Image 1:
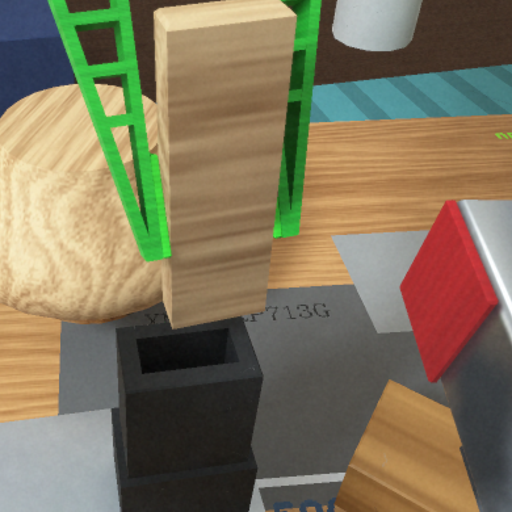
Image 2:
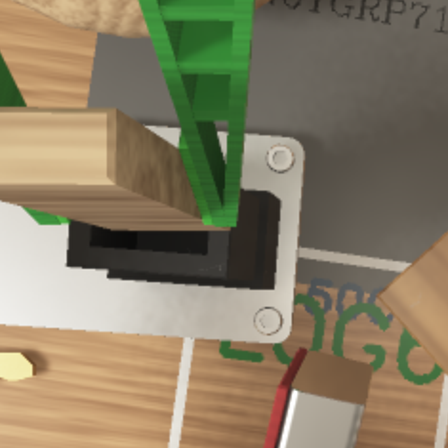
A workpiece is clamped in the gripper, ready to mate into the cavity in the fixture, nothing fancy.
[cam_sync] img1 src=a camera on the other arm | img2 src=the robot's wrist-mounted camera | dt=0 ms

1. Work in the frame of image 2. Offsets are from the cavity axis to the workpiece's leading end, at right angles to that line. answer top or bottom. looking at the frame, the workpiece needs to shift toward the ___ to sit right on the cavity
bottom
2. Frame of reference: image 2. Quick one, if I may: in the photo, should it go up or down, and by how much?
Down, 3 mm
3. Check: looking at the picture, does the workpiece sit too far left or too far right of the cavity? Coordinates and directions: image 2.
Too far right
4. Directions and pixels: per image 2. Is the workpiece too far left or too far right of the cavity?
right
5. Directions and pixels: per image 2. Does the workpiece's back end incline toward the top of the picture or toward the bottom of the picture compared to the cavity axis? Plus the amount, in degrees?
Up, 1.3°
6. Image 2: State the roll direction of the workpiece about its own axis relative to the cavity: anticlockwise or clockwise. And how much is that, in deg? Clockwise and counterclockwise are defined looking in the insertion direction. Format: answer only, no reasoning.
Anticlockwise, 3.8°
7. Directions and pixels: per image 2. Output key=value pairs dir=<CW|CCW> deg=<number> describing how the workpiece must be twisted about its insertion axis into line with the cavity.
dir=CW deg=3.8
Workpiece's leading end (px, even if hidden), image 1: (213, 308)
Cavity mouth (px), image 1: (186, 350)
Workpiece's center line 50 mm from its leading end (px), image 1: (220, 104)
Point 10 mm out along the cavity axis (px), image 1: (188, 319)
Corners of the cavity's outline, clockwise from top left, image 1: (135, 339), (228, 328), (239, 361), (142, 374)
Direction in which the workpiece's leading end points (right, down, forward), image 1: [0.04, 0.80, 0.60]
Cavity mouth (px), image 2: (150, 225)
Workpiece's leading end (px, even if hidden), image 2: (173, 206)
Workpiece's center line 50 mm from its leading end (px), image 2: (73, 166)
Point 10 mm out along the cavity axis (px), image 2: (136, 221)
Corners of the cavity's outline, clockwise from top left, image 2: (93, 194), (211, 203), (207, 255), (89, 246)
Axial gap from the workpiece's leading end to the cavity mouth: 9 mm
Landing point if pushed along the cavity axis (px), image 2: (184, 210)
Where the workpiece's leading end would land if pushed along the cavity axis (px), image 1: (210, 336)
